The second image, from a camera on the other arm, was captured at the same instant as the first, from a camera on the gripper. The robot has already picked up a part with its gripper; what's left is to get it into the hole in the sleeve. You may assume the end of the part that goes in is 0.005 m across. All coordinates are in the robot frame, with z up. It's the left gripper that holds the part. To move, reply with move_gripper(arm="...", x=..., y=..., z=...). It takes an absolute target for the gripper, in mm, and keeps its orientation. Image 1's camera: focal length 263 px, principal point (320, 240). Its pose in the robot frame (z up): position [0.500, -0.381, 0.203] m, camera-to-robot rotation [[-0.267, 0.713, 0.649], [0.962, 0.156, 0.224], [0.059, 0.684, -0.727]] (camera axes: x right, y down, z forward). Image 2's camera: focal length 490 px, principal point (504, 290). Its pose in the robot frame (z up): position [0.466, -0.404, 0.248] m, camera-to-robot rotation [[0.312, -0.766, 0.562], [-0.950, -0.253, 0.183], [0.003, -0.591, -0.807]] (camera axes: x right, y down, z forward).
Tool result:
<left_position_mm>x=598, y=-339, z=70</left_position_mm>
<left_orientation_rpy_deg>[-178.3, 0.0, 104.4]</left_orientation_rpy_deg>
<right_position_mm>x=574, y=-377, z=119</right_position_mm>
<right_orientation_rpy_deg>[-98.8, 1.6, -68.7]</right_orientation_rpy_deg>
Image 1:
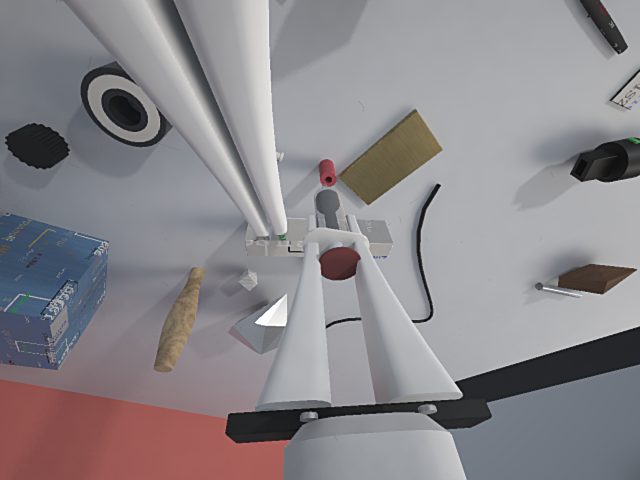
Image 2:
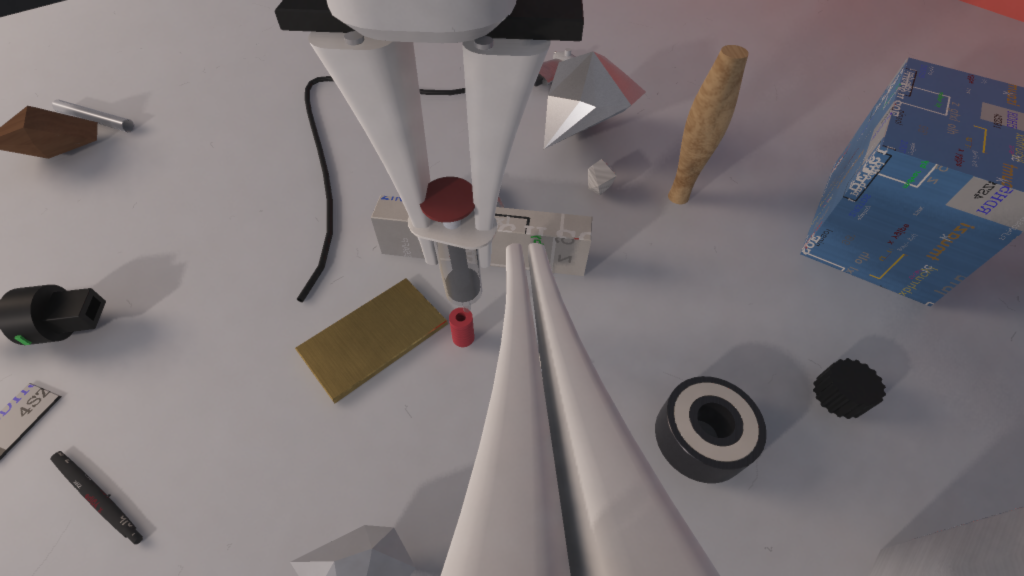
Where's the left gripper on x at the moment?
598 mm
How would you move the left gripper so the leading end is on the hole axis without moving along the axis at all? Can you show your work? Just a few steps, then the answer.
Now at x=598, y=-339, z=70
Move by x=-4, y=3, z=0
x: 598 - 4 = 594
y: -339 + 3 = -336
z: 70 + 0 = 70
Answer: move_gripper(arm="left", x=594, y=-336, z=70)
